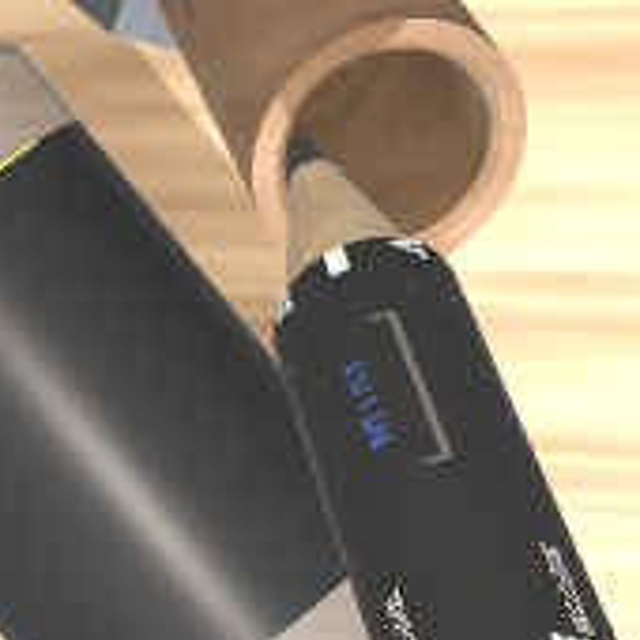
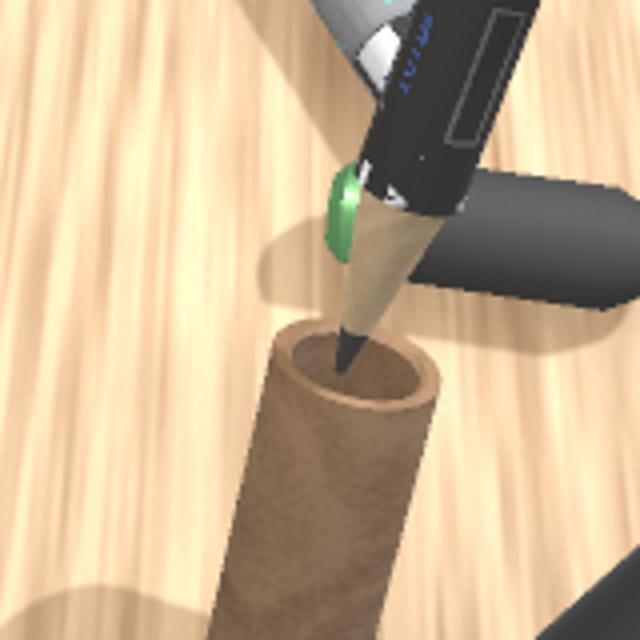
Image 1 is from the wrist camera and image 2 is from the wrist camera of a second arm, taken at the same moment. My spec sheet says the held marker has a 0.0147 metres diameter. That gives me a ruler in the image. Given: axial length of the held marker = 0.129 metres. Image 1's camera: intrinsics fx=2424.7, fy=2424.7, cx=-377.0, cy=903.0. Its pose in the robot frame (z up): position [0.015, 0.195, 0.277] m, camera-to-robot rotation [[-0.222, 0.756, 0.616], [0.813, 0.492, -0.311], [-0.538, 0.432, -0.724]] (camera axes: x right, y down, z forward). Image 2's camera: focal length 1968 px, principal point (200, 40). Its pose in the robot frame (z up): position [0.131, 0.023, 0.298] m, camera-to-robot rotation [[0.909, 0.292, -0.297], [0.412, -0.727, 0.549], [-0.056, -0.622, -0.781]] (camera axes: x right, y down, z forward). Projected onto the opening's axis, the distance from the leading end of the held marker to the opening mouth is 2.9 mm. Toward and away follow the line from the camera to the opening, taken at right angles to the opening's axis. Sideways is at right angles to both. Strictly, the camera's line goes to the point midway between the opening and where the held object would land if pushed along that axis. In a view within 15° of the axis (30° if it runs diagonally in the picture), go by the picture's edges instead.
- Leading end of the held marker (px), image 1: (298, 142)
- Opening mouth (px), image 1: (388, 153)
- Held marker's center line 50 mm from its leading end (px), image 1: (426, 475)
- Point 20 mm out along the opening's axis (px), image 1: (447, 247)
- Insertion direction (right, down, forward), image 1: [0.00, -0.63, 0.78]
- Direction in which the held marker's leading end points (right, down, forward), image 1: [0.01, -0.71, 0.70]
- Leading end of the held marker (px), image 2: (339, 371)
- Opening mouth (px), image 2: (356, 361)
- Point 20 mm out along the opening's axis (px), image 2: (387, 235)
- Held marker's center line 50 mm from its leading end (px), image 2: (462, 42)
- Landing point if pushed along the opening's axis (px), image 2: (335, 389)
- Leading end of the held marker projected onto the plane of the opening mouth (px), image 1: (291, 129)
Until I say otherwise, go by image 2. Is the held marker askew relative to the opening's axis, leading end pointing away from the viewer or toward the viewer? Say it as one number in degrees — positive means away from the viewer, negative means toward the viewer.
0
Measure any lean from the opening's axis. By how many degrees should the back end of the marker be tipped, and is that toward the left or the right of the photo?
6°, toward the left.
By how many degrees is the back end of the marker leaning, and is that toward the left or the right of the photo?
6°, toward the right.
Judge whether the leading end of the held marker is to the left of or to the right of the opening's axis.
Left
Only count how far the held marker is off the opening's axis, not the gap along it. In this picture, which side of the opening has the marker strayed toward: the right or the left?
It has strayed toward the left.
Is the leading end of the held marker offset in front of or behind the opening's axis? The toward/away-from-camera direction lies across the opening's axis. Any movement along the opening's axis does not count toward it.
In front
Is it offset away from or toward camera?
Toward
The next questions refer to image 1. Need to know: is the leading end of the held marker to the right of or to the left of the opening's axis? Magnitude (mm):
Left, 5.9 mm
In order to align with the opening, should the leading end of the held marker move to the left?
No
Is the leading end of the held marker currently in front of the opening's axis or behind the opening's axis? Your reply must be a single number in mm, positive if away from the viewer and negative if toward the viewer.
-7.2
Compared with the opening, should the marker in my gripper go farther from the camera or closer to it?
It should go farther from the camera.
